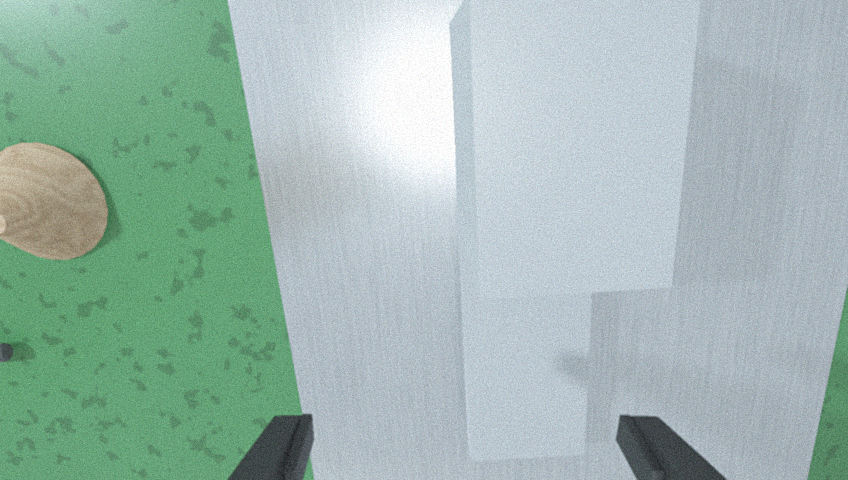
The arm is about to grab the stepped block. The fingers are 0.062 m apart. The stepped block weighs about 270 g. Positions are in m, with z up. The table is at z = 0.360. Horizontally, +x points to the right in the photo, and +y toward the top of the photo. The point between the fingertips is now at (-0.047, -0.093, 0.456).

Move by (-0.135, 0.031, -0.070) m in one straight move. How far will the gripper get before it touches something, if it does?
All the way

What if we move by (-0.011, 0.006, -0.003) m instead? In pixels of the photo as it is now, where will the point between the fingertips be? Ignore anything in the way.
(409, 393)

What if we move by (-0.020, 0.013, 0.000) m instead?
(367, 373)
